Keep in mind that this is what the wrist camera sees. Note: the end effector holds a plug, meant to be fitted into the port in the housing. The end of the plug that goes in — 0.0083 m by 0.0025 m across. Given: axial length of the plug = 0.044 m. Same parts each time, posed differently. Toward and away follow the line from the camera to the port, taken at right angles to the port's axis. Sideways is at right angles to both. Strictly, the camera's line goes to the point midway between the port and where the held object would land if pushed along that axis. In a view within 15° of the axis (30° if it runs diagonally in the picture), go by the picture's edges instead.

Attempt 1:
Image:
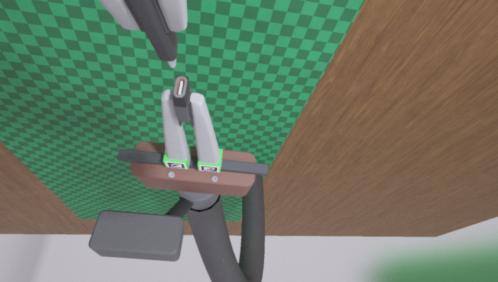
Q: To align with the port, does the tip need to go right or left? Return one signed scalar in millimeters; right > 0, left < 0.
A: 1
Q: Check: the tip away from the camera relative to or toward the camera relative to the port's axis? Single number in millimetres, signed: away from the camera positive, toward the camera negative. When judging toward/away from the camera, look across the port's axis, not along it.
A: 6
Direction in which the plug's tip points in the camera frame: [-0.03, 0.22, 0.97]
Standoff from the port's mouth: 12 mm

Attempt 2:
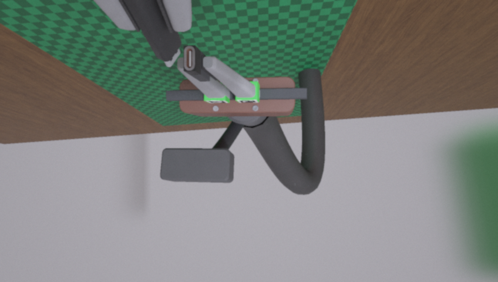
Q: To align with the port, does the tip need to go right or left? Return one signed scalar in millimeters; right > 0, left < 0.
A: 2
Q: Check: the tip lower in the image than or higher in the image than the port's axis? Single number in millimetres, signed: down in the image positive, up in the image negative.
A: 3
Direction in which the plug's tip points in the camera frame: [-0.03, 0.22, 0.97]
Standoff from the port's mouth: 12 mm

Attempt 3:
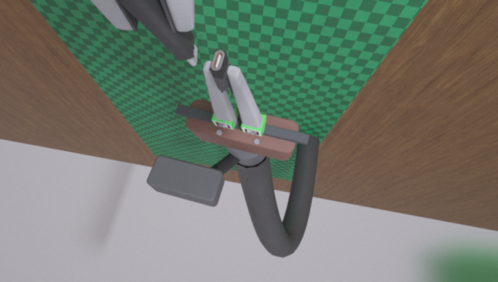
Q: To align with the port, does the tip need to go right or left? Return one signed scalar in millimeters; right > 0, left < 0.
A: 9
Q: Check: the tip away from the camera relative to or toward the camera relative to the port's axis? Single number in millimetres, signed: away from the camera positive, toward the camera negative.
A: -7
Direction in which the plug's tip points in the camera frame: [0.25, 0.19, 0.95]
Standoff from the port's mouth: 22 mm

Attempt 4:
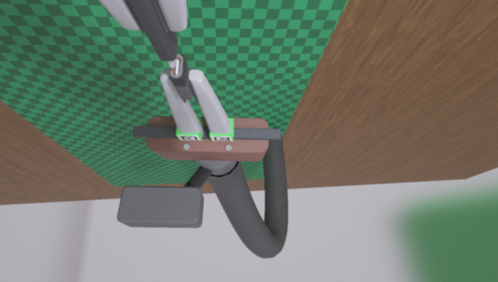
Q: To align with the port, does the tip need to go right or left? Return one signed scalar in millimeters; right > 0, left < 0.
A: 0
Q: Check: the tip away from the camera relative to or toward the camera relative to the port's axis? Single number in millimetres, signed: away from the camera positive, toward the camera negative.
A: 0
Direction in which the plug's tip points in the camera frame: [-0.03, 0.22, 0.97]
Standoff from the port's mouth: 6 mm

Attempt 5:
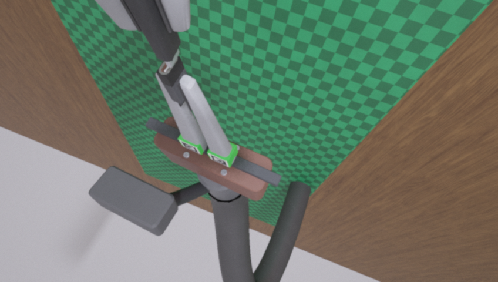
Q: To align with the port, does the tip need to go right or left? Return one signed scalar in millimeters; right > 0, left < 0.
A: -3
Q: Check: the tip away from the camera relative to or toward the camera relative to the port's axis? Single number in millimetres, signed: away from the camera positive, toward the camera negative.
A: -4
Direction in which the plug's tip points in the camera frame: [-0.03, 0.22, 0.97]
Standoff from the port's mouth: 7 mm

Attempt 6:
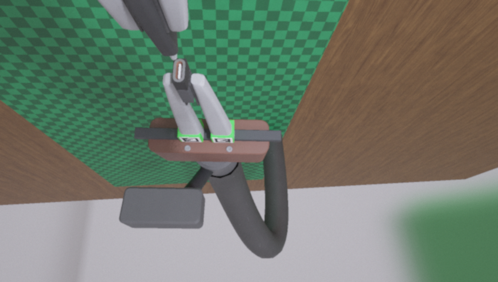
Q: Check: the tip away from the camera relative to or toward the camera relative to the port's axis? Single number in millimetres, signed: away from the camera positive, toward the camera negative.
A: 4
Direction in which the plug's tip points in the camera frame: [-0.03, 0.07, 1.00]
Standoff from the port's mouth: 9 mm

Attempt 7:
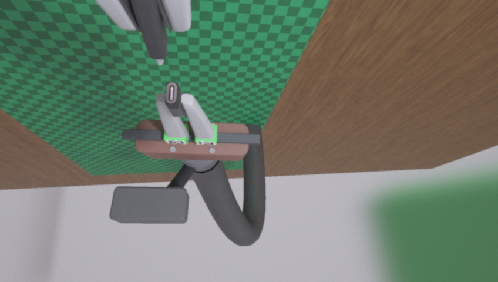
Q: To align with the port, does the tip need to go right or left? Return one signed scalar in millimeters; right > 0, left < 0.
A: -2
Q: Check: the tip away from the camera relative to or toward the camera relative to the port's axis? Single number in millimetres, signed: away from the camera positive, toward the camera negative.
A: 5
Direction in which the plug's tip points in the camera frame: [-0.19, 0.17, 0.97]
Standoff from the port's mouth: 27 mm
